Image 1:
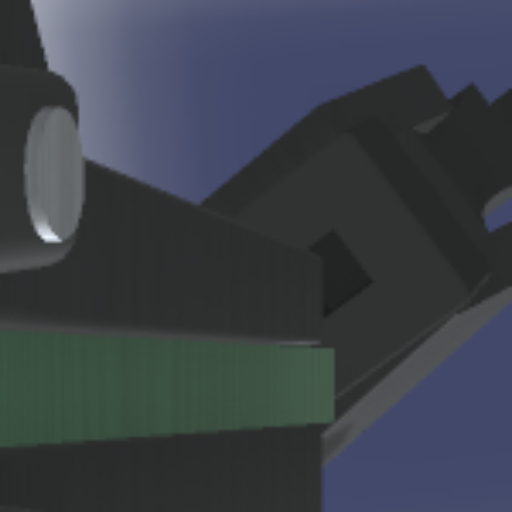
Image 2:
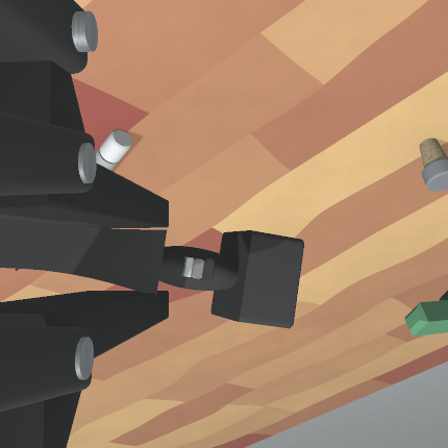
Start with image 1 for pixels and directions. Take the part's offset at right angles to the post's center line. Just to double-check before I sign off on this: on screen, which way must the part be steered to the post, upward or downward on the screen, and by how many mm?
Downward, 7 mm

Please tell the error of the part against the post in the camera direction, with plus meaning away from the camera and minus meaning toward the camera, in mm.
+6 mm

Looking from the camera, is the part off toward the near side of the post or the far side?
Far side

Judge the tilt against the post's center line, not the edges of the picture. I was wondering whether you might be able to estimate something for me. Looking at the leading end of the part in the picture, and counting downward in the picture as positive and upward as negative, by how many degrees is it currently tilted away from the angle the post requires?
+13°

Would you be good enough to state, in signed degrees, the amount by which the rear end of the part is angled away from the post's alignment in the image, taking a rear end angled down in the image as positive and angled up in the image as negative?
-13°
